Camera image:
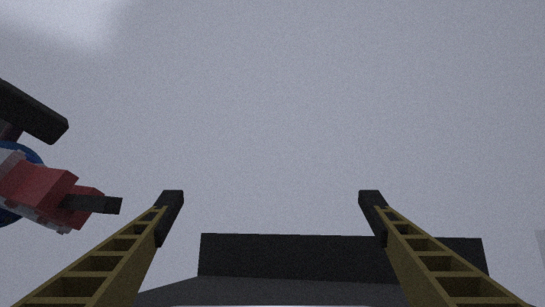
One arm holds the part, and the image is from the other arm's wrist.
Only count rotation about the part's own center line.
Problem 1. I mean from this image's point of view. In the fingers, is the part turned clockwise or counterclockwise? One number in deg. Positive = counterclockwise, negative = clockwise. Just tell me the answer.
24
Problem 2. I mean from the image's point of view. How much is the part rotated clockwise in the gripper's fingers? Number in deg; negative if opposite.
-24
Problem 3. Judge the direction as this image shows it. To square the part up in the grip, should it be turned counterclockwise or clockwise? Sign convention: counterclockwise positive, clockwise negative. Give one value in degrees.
-24
